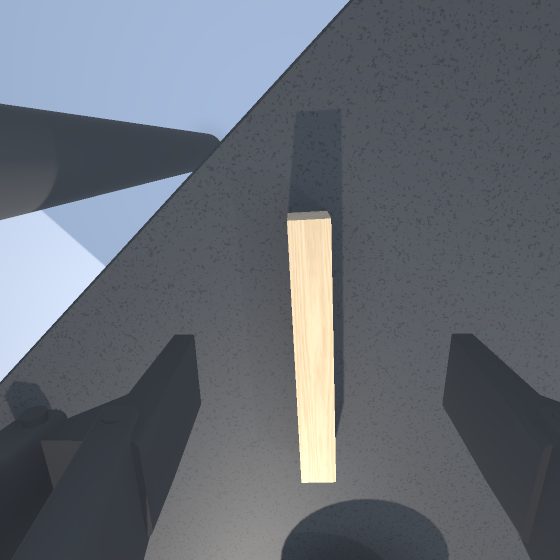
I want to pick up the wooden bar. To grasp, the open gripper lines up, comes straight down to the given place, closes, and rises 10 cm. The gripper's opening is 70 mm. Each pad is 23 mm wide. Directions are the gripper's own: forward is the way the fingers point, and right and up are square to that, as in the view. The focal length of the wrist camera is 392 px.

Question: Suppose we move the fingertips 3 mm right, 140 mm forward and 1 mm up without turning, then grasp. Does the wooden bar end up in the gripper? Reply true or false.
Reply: false

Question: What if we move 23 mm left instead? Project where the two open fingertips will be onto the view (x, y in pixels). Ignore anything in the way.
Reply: (117, 370) and (361, 370)

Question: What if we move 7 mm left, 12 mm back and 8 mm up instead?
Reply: (156, 369) and (438, 369)

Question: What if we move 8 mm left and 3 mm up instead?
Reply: (169, 360) and (419, 360)

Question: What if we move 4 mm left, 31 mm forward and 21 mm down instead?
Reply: (211, 374) and (399, 374)

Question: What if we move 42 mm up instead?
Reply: (182, 223) and (466, 219)

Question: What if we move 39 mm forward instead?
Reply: (221, 314) and (408, 313)

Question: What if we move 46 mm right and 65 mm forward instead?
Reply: (335, 290) and (499, 289)
